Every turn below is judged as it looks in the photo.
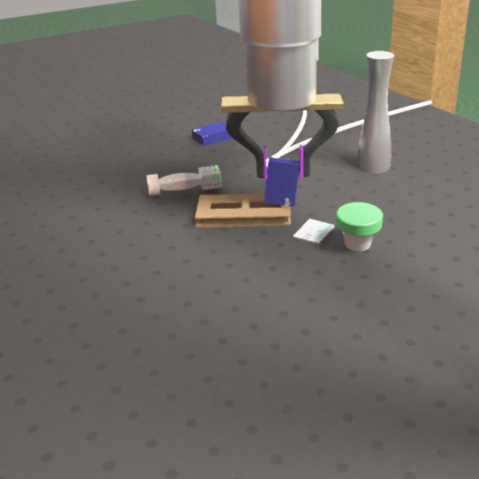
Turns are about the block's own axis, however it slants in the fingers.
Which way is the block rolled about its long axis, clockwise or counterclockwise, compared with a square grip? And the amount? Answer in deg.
Clockwise, 8°
